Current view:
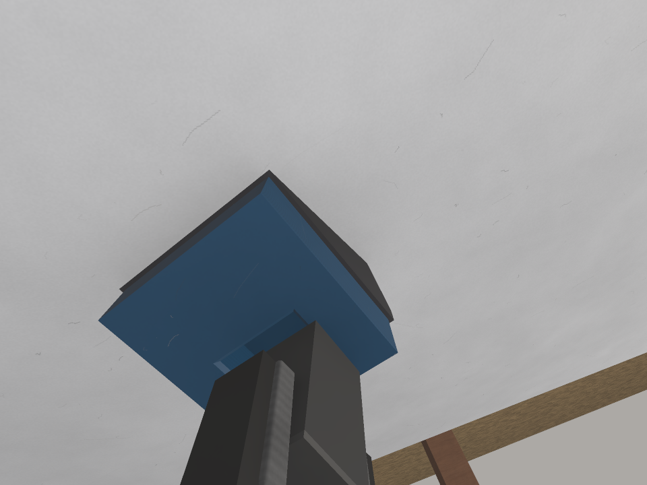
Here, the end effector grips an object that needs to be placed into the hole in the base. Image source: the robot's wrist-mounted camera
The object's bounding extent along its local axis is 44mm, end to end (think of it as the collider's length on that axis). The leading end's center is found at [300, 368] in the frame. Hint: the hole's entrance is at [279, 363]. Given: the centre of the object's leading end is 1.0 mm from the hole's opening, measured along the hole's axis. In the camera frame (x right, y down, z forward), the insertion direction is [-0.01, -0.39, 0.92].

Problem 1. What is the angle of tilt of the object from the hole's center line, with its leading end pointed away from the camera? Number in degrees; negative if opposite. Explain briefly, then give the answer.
If it were straight, the object would be seen about 41° from end-on
It's seen about 38° from end-on
Its tail end leans 41 - 38 = 3° toward the camera, so its leading end points away from the camera
Answer: +3
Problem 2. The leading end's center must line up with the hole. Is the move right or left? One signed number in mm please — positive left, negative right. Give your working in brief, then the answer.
Leading end at [300, 368], hole at [279, 363]
Gap along the axis ≈ 1.0 mm
Pushed straight in, it lands at [300, 365]
Its miss has a component of 20.9 px right
Scale that way ≈ 3.13 px/mm
Offset = 20.9 / 3.13 = 6.7 mm
Answer: +6.7
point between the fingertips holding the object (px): [297, 419]
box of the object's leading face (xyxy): [245, 321, 355, 410]
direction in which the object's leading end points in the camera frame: [0.03, -0.33, 0.94]
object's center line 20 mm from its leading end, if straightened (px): [297, 418]
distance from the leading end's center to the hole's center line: 6.7 mm
